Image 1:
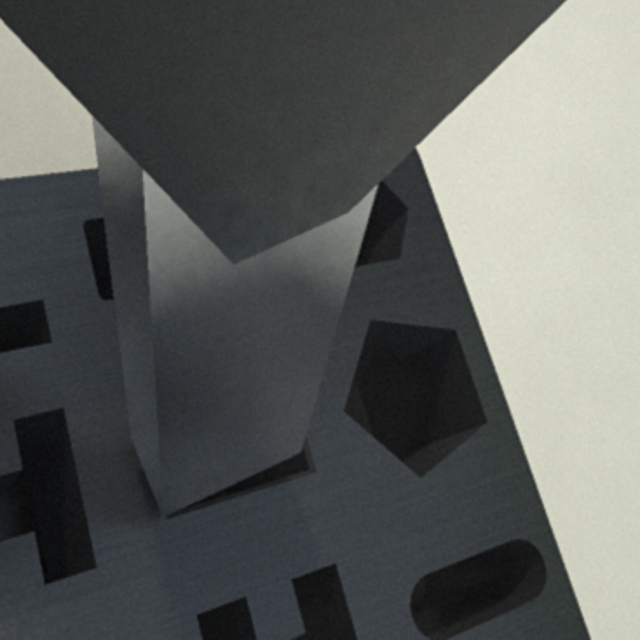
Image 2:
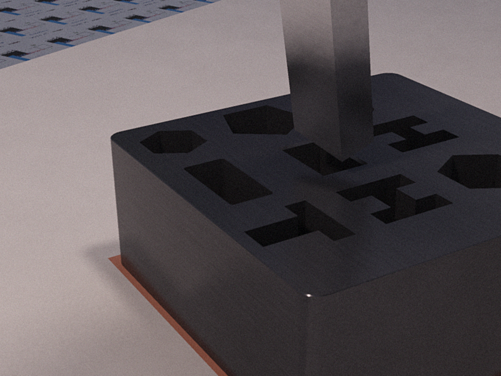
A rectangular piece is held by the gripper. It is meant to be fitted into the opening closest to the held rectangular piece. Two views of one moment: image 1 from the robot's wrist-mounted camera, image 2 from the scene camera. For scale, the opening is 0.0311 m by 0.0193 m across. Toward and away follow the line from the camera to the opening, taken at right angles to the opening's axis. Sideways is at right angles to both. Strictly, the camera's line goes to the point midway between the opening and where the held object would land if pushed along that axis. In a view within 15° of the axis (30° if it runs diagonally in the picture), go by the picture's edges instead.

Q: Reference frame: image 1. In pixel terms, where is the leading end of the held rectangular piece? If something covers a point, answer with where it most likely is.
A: [216, 447]
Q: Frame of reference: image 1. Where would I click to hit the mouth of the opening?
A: [231, 443]
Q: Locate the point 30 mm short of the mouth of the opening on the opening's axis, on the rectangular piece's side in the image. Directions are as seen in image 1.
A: [281, 413]
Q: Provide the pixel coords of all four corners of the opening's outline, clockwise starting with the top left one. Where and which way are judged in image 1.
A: [147, 415], [286, 380], [311, 469], [169, 513]
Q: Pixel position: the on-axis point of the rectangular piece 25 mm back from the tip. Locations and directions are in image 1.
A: [220, 396]
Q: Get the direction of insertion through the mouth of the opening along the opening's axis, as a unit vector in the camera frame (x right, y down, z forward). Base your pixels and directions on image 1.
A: [-0.42, 0.41, 0.81]
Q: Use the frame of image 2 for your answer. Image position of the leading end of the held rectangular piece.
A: [333, 137]
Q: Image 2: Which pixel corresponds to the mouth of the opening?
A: [322, 155]
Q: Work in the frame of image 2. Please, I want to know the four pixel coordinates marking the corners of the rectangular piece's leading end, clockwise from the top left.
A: [298, 131], [325, 115], [369, 144], [342, 161]
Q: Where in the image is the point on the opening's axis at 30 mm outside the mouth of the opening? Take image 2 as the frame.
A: [323, 84]
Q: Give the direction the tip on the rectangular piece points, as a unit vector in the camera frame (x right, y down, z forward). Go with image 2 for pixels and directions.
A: [0.12, 0.73, 0.67]
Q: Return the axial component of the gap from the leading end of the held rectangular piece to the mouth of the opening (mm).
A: 9.7 mm
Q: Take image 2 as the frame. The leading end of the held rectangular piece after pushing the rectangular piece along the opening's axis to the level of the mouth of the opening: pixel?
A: [333, 160]
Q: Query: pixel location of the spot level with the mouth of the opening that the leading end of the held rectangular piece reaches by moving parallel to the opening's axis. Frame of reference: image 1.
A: [202, 455]
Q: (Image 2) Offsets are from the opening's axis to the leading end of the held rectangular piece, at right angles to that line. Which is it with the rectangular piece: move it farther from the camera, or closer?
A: Move it farther from the camera, 4.8 mm.
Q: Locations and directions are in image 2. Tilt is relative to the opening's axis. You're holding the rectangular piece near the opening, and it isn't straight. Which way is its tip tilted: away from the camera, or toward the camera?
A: away
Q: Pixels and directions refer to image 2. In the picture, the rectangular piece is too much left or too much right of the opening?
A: Too much right
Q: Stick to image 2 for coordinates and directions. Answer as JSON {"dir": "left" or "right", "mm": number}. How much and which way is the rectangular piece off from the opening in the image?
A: {"dir": "right", "mm": 4.4}
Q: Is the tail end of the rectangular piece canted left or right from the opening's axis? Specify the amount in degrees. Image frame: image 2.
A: Left, 4 degrees
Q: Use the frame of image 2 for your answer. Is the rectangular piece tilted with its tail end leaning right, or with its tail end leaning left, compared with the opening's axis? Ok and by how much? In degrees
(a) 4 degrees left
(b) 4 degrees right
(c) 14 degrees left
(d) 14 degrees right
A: a
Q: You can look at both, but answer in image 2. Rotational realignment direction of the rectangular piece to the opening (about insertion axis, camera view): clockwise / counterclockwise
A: clockwise
